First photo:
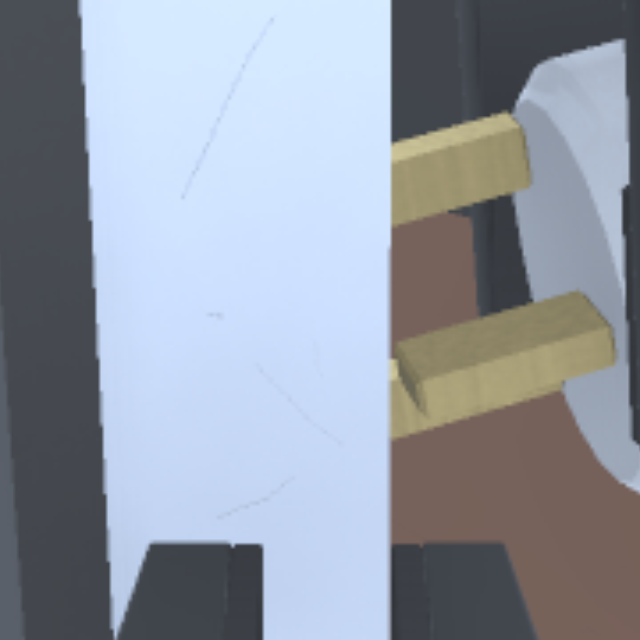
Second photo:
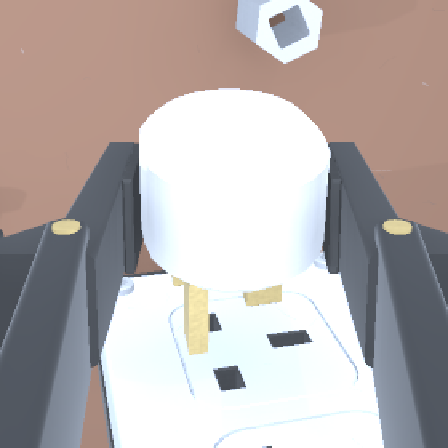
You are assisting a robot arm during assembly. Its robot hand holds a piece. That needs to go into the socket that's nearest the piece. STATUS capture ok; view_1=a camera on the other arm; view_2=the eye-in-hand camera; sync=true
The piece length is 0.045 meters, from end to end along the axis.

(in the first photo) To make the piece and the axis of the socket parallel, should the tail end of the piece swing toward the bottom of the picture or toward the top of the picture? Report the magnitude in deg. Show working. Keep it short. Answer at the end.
Tip at (384, 346)
20 mm back along its center line: (589, 287)
If it were straight, that would be at (593, 321)
The difference has a component of 34.2 px toward the top of the picture
At about 10.81 px/mm, that's 34.2 / 10.81 = 3.2 mm
Its tail end leans asin(3.2 / 20) = 9° that way, so its tip points toward the bottom of the picture
=> 9 deg down
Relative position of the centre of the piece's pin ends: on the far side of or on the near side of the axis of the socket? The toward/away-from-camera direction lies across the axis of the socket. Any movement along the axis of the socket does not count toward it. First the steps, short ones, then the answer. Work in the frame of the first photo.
The first photo: tip at (384, 346), socket at (290, 387)
The second photo: tip at (229, 304), socket at (258, 343)
Let g be the gap along the axis, d the offset away from the first photo's camera, and s the offset downward in the first photo
s ≈ -2.6 mm
In the first photo it looks 9.0 mm out along the axis: 0.98 g - 0.19 d = 9.0
In the second photo it looks -6.5 mm across the axis (right is positive): -0.97 d + 0.22 s = -6.5
Solving: g = 10.4 mm, d = 6.1 mm
=> far side
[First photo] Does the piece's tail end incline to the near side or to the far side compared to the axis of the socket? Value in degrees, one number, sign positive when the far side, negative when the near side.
-4
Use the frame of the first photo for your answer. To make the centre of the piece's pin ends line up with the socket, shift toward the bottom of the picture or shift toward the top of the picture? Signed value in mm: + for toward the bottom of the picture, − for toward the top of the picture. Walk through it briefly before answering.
Tip at (384, 346), socket at (290, 387)
Gap along the axis ≈ 10.3 mm
Pushed straight in, it lands at (274, 359)
Its miss has a component of 29.1 px toward the top of the picture
Scale that way ≈ 11.23 px/mm
Offset = 29.1 / 11.23 = 2.6 mm
=> 2.6
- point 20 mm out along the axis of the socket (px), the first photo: (508, 360)
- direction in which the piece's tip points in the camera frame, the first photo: [-0.95, 0.27, -0.15]
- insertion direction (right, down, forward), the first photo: [-0.97, 0.11, -0.21]
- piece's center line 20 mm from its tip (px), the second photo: (231, 229)
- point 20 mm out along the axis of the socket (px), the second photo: (258, 262)
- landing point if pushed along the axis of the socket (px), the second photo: (229, 345)
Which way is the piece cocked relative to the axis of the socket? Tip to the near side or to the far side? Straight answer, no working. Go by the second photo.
far side
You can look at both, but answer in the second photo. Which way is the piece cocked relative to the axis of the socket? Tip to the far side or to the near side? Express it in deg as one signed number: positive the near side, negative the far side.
-10
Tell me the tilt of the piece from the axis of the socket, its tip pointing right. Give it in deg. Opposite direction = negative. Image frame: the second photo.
-1
